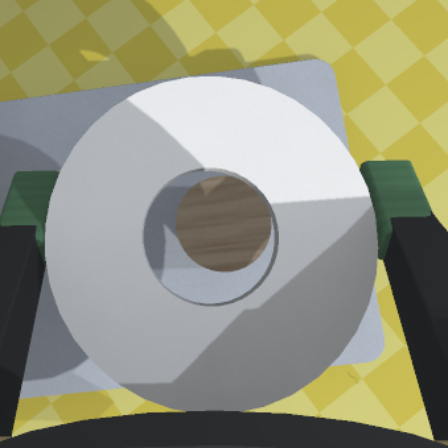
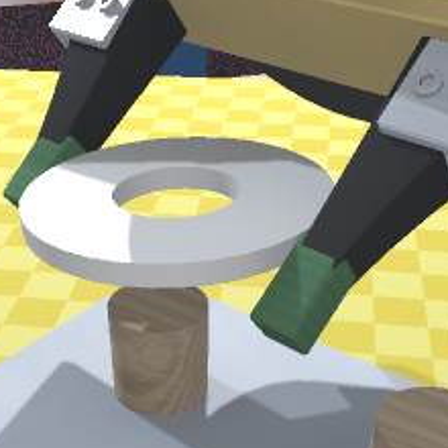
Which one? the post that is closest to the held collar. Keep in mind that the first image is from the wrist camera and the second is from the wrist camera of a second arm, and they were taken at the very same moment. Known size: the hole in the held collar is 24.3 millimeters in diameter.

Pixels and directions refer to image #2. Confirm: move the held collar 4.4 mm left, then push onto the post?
No. Swing the held collar's upper end 2 degrees right and 2 degrees toward the camera, pivoting on its lower end. Then make that move, and guide it straight on.
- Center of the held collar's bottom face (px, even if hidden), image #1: (208, 235)
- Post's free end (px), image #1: (223, 223)
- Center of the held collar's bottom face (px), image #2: (177, 213)
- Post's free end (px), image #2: (158, 304)
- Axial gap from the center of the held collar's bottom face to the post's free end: 20.4 mm
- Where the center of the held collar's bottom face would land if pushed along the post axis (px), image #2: (179, 304)
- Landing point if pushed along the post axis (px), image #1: (208, 236)
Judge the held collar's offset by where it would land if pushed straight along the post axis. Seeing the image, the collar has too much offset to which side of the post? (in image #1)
The left
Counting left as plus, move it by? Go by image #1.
-3.2 mm
